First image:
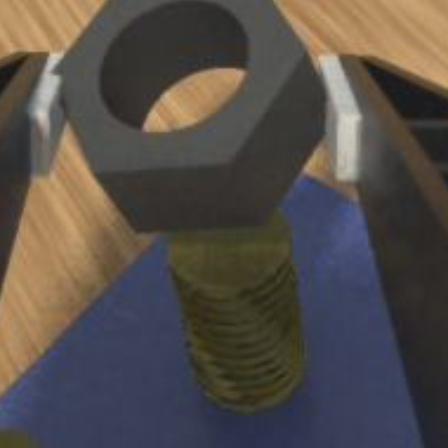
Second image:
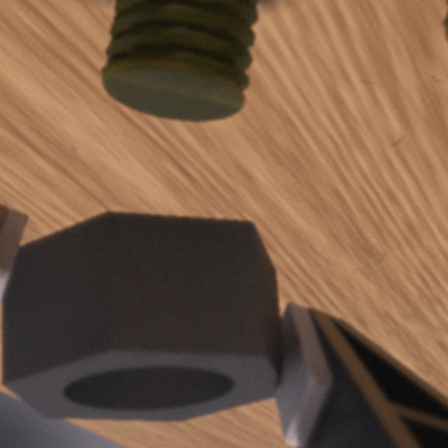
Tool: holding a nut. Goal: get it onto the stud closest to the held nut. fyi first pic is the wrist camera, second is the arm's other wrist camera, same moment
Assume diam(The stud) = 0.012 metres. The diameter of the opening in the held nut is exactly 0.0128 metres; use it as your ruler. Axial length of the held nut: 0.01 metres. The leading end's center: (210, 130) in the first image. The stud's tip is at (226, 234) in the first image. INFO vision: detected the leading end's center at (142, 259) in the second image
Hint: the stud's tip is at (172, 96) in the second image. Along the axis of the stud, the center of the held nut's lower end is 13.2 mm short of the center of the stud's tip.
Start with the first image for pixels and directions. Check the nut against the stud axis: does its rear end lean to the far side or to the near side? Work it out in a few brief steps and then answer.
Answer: Leading end at (210, 130)
10 mm back along its center line: (173, 64)
If it were straight, that would be at (196, 48)
The difference has a component of 9.8 px to the near side
At about 8.8 px/mm, that's 9.8 / 8.8 = 1.1 mm
Its rear end leans asin(1.1 / 10) = 6° that way, so its leading end points to the far side
=> Near side
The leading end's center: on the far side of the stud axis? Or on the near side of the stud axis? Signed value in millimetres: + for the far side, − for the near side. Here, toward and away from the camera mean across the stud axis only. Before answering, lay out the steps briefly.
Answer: The first image: leading end at (210, 130), stud at (226, 234)
The second image: leading end at (142, 259), stud at (172, 96)
Let g be the gap along the axis, d the offset away from the first image's camera, and s the offset to the right in the first image
s ≈ 0.2 mm
In the first image it looks 8.9 mm out along the axis: 0.6 g + 0.8 d = 8.9
In the second image it looks 12.8 mm out along the axis: 0.94 g + 0.35 d = 12.8
Solving: g = 13.1 mm, d = 1.3 mm
=> 1.3
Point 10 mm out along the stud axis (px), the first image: (214, 164)
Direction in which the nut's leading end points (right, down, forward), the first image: [0.33, 0.63, 0.71]
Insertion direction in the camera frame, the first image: [0.14, 0.75, 0.64]
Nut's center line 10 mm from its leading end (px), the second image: (148, 387)
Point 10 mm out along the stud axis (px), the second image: (152, 216)
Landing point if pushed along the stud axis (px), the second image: (168, 101)
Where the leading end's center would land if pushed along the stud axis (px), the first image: (227, 224)
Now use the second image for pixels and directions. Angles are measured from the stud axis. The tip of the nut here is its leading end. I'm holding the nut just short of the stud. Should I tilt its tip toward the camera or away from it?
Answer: Toward the camera.
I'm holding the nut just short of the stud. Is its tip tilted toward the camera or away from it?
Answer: Away from the camera.
